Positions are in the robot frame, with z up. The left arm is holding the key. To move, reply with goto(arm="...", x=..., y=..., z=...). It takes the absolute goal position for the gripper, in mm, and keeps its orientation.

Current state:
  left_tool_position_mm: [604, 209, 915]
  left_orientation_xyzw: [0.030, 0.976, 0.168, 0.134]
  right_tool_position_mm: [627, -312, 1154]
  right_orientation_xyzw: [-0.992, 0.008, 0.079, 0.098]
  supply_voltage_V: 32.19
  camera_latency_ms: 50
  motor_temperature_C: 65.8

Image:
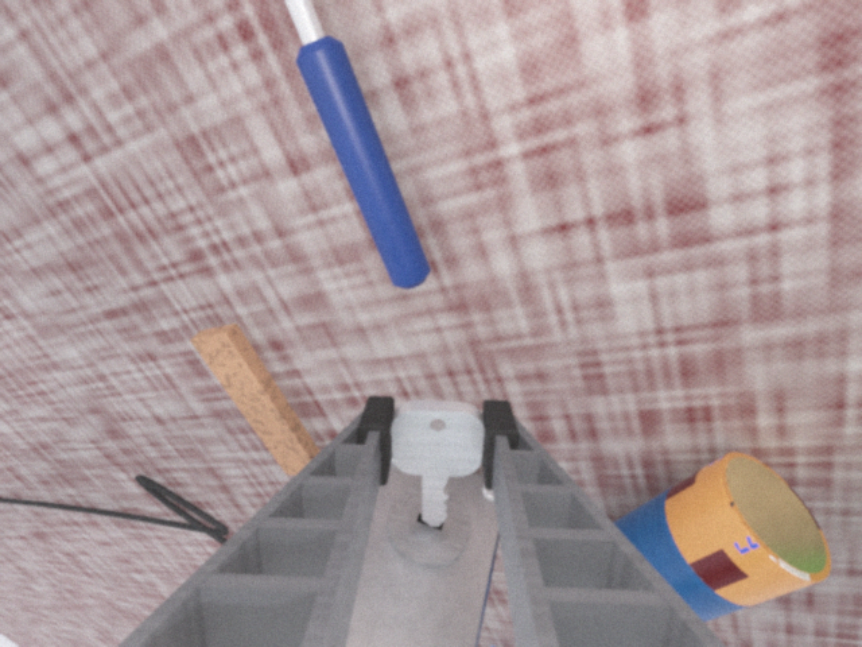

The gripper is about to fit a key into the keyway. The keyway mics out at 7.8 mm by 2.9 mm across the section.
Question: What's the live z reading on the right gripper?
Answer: 1154
